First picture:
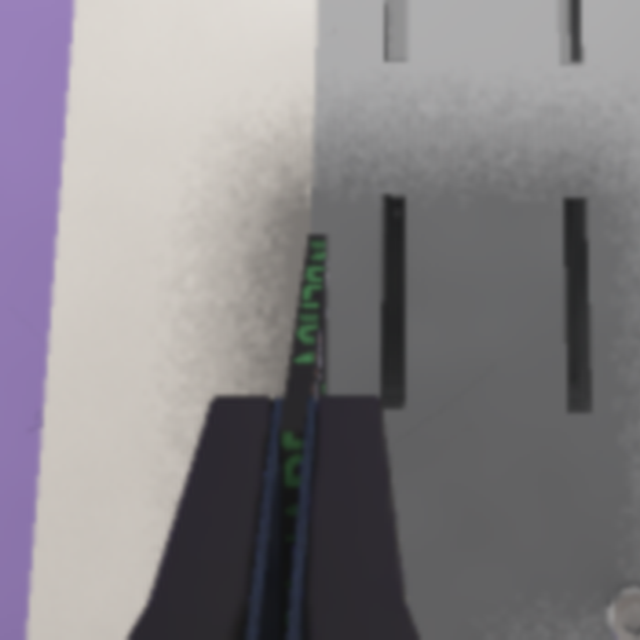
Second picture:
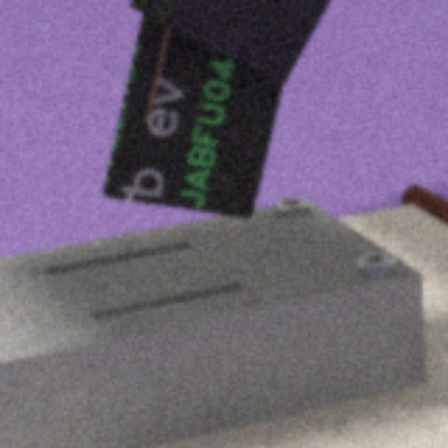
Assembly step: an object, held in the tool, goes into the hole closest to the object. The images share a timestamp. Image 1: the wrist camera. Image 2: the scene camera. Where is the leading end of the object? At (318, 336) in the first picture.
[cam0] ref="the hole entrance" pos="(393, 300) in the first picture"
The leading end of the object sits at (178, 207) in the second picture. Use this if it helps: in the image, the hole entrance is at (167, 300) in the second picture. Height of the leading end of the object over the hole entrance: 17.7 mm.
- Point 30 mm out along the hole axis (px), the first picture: (386, 367)
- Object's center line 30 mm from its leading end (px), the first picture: (294, 548)
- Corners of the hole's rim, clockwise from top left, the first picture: (382, 194), (406, 194), (404, 410), (379, 409)
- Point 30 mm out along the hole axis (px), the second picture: (152, 117)
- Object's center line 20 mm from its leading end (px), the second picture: (207, 79)
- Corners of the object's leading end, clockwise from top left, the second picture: (101, 194), (246, 216), (252, 219), (106, 198)
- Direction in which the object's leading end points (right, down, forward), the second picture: [-0.25, 0.95, 0.17]
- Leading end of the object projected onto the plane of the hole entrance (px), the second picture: (186, 316)
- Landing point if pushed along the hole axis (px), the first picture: (330, 300)
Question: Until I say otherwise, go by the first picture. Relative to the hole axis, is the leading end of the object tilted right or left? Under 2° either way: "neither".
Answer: neither
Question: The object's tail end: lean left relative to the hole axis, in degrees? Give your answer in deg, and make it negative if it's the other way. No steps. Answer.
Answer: -1.2
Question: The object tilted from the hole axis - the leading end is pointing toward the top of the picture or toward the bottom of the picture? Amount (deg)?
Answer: Up, 18.8°
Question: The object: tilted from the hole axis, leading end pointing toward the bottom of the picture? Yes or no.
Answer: No
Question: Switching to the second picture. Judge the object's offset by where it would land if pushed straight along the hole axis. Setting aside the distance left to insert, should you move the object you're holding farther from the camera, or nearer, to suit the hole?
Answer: Farther
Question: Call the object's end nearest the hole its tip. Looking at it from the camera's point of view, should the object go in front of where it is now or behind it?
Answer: behind
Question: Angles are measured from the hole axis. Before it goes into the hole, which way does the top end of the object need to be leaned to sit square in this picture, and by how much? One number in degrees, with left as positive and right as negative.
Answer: 17.3°
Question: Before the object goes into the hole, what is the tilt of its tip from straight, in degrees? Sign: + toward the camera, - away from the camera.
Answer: +7.7°
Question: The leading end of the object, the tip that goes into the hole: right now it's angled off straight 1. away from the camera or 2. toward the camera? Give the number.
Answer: 2
